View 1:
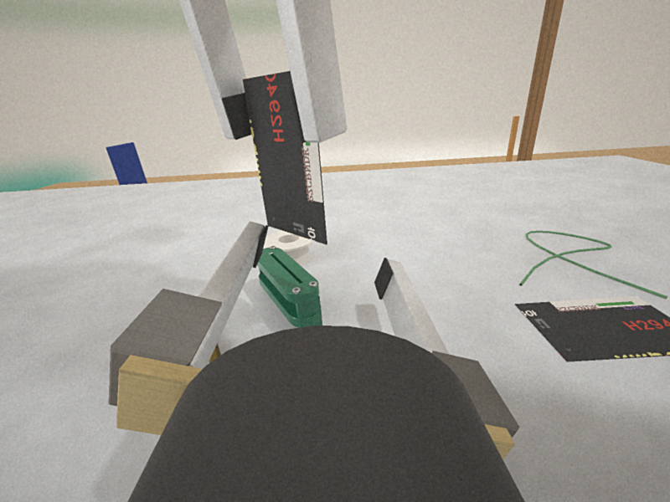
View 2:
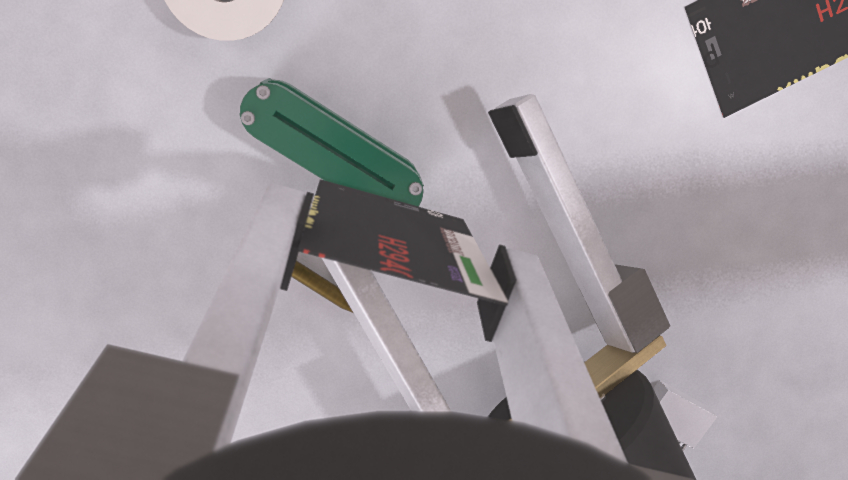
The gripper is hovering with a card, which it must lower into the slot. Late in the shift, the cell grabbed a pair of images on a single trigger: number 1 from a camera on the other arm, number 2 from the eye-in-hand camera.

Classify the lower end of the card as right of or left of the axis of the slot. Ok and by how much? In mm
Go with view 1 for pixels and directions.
10 mm right
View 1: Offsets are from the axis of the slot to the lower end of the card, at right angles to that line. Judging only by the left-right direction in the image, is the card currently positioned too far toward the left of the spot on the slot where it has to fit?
No
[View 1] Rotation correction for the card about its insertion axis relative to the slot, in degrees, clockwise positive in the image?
+17
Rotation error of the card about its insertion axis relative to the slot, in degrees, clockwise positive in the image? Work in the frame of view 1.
-17
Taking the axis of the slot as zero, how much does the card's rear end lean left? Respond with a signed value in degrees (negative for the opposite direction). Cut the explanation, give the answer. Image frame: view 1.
0
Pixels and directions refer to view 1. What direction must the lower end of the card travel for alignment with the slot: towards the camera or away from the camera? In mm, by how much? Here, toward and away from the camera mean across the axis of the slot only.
23 mm away
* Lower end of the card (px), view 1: (295, 234)
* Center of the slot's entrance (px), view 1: (284, 266)
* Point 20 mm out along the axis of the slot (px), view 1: (280, 241)
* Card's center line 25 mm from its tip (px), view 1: (289, 194)
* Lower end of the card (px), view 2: (392, 200)
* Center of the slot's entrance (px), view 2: (335, 151)
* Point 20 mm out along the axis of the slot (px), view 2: (333, 159)
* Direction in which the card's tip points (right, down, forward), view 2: [-0.08, -0.27, 0.96]
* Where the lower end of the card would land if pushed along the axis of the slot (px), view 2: (389, 182)
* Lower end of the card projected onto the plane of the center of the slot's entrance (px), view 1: (301, 280)
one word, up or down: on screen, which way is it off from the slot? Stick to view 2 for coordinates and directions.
down
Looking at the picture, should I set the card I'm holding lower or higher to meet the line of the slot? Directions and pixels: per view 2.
higher
